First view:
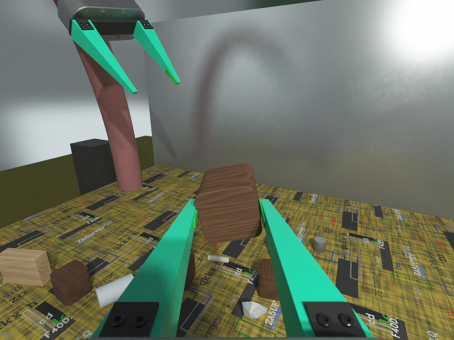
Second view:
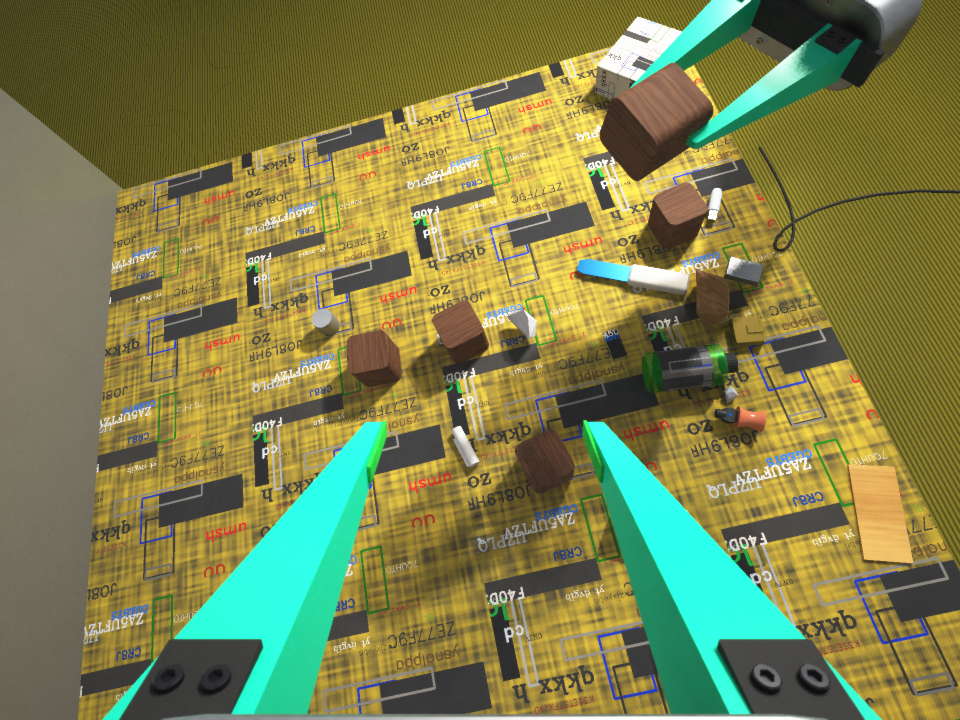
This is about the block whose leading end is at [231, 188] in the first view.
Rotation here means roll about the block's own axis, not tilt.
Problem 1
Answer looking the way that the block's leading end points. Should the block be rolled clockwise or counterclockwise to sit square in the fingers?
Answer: Clockwise
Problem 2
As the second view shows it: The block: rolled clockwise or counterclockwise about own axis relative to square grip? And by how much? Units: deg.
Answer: Clockwise, 13°
